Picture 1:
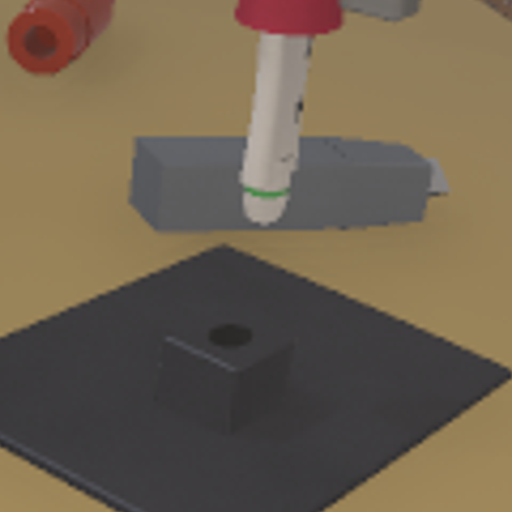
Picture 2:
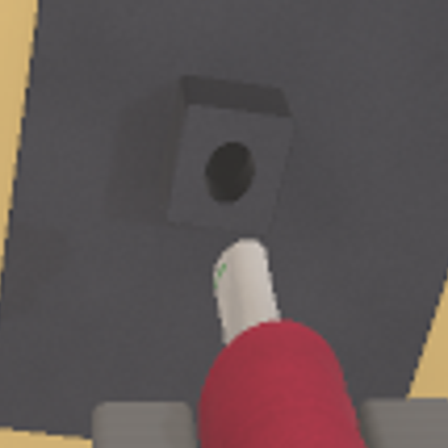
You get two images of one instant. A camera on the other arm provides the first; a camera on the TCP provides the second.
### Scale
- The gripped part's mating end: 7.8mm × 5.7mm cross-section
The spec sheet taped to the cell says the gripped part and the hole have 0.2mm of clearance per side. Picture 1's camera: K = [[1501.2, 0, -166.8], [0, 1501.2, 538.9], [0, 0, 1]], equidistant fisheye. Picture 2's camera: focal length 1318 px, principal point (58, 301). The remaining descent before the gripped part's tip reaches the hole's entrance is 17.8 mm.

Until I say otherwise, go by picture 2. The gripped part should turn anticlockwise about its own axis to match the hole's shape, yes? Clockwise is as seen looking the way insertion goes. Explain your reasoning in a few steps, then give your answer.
Across its tip, its midline runs from (218, 268) to (256, 268)
Matched to the hole, that would run from (219, 265) to (256, 270)
So it's rolled about 9° anticlockwise
Answer: No
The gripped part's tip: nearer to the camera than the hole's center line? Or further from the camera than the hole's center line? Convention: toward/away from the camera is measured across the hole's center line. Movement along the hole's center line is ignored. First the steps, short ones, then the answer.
Picture 2: tip at (237, 268), hole at (229, 173)
Picture 1: tip at (262, 215), hole at (230, 336)
Let g be the gap along the axis, d the offset away from picture 2's camera, and s the offset to the right in picture 2
s ≈ -1.6 mm
In picture 2 it looks 10.3 mm out along the axis: 0.42 g + 0.91 d + 0.01 s = 10.3
In picture 1 it looks 17.3 mm out along the axis: 0.9 g + 0.43 d + 0.06 s = 17.3
Solving: g = 17.8 mm, d = 3.1 mm
Answer: Further
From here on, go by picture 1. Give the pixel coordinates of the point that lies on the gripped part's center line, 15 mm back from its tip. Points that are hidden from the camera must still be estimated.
(277, 114)
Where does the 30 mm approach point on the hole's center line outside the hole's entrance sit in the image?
(259, 138)
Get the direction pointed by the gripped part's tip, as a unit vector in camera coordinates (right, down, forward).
[-0.01, 0.82, 0.57]
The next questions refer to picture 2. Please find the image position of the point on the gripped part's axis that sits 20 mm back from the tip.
(260, 365)
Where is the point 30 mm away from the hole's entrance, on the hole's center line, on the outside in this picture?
(260, 294)
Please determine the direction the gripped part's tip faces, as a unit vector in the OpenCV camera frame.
[0.01, -0.49, 0.87]
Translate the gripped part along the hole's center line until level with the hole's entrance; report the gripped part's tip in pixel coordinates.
(221, 199)
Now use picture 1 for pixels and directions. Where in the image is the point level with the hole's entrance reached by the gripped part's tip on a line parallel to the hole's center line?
(245, 329)
